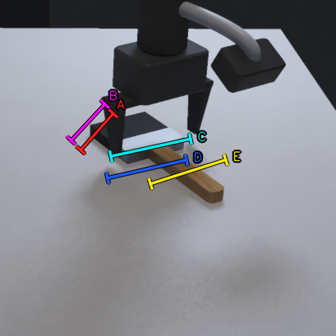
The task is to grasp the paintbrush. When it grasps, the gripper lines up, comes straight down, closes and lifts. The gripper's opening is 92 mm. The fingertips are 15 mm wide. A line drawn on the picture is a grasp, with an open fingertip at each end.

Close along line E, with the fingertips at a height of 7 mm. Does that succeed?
Yes.
